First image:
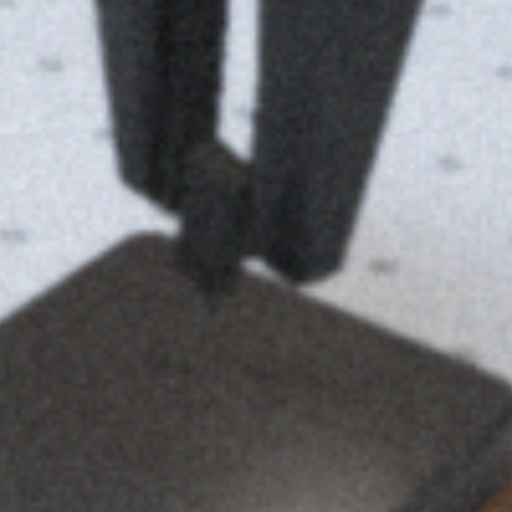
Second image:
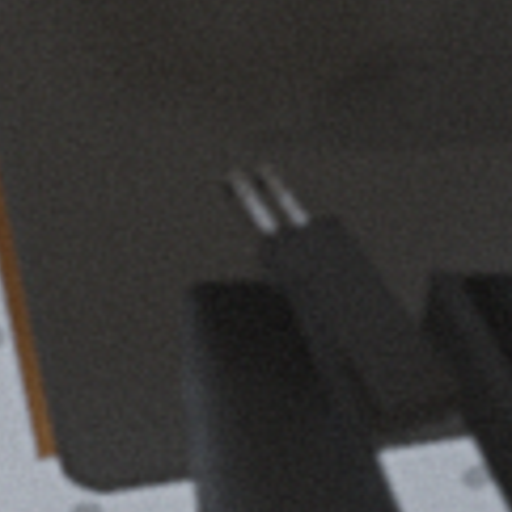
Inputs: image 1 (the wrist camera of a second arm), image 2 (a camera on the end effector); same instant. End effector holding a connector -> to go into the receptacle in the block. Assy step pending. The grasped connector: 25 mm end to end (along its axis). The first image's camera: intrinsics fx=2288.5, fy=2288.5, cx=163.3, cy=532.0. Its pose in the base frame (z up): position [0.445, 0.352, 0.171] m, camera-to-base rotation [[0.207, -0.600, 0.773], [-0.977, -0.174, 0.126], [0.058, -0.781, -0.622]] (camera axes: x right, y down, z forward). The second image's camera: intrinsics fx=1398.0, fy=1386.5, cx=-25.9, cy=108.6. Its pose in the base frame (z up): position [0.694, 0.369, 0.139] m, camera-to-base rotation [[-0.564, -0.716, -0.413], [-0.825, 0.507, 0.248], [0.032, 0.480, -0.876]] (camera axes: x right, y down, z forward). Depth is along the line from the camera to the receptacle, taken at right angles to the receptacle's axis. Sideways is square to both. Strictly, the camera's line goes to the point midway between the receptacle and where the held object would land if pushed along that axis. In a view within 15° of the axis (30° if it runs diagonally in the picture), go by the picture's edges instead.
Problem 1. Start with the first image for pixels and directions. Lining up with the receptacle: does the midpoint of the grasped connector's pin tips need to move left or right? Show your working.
Leading end at (196, 323), receptacle at (175, 366)
Gap along the axis ≈ 3.2 mm
Pushed straight in, it lands at (193, 349)
Its miss has a component of 17.3 px right
Scale that way ≈ 10.07 px/mm
Offset = 17.3 / 10.07 = 1.7 mm
=> Left
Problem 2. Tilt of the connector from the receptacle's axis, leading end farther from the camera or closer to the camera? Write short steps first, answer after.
If it were straight, the connector would be seen about 57° from end-on
It's seen about 37° from end-on
Its rear end leans 57 - 37 = 20° closer to the camera, so its leading end points farther from the camera
=> Farther
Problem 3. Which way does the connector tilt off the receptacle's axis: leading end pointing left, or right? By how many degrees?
Left, 3°
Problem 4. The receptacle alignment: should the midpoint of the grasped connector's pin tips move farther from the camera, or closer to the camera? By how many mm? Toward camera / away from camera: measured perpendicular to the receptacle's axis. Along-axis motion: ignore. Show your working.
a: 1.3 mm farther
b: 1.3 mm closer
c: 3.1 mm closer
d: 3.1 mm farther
The first image: leading end at (196, 323), receptacle at (175, 366)
The second image: leading end at (249, 170), receptacle at (248, 186)
Let g be the gap along the axis, d the offset away from the first image's camera, and s the offset to the right in the first image
s ≈ 1.7 mm
In the first image it looks 4.4 mm out along the axis: 0.83 g + 0.56 d = 4.4
In the second image it looks -1.1 mm out along the axis: 0.56 g - 0.77 d - 0.29 s = -1.1
Solving: g = 3.2 mm, d = 3.1 mm
=> c
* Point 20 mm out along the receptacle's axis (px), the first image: (188, 189)
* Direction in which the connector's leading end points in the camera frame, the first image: [-0.10, 0.52, 0.85]
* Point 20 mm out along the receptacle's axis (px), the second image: (308, 340)
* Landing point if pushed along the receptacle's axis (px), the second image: (241, 150)
